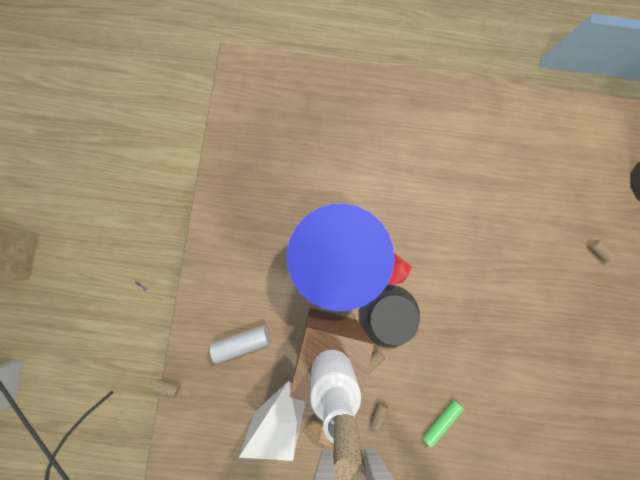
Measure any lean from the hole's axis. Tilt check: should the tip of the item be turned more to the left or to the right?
left
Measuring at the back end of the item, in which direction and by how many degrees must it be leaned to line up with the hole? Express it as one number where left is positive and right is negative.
-4.7°
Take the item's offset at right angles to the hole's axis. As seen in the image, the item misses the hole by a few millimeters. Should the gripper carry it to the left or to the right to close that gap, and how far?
To the left, 3.5 mm
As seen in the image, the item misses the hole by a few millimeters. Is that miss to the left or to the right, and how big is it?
To the right, 3.5 mm
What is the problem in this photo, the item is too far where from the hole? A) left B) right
B
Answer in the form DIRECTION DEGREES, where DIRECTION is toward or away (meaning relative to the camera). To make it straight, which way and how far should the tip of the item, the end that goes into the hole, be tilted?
away 8.1
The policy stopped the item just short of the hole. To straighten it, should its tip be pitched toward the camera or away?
Its tip should be pitched away from the camera.
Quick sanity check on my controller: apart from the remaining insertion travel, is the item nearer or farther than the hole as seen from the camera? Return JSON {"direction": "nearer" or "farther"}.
{"direction": "nearer"}
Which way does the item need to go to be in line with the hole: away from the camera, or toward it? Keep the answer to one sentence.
It needs to go away from the camera.
